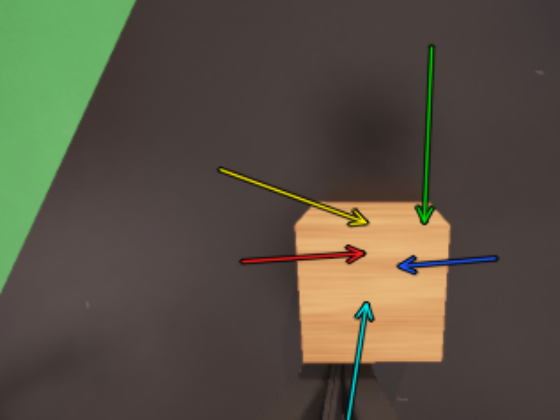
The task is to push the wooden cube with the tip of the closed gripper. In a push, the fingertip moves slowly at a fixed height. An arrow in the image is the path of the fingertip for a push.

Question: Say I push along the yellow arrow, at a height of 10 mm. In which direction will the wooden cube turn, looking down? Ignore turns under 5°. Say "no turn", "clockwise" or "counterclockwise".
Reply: clockwise
